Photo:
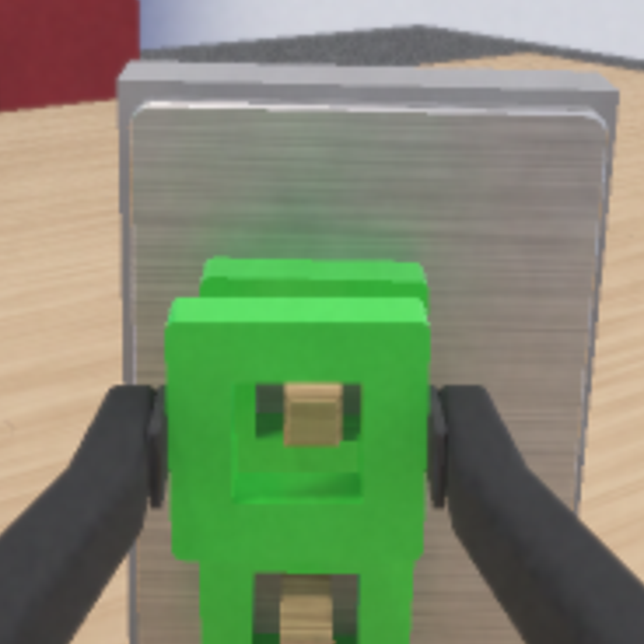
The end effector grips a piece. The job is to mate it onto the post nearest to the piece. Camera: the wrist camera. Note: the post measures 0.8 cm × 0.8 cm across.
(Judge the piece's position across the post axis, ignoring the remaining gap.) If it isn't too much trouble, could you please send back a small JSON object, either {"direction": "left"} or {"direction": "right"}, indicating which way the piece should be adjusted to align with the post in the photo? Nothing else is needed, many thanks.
{"direction": "right"}

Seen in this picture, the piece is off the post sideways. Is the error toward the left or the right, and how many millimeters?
Toward the left, 2 mm

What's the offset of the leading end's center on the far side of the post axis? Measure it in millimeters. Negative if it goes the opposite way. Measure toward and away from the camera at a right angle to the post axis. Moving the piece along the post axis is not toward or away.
-4

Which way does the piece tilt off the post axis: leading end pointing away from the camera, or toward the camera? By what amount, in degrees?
0°

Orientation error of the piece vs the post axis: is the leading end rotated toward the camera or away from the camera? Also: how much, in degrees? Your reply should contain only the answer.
0°

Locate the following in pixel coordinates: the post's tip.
(312, 422)

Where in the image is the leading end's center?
(297, 414)

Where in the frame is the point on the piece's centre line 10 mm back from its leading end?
(297, 442)

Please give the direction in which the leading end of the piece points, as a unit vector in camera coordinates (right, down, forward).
[0.00, -0.37, 0.93]

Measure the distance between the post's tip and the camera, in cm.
21.9 cm

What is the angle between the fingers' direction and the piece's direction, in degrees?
0°

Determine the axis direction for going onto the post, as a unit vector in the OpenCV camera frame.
[0.00, -0.37, 0.93]

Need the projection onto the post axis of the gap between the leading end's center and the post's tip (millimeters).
7 mm

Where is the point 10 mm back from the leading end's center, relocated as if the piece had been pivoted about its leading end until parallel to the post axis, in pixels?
(297, 442)

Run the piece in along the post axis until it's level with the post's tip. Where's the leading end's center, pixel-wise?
(297, 396)
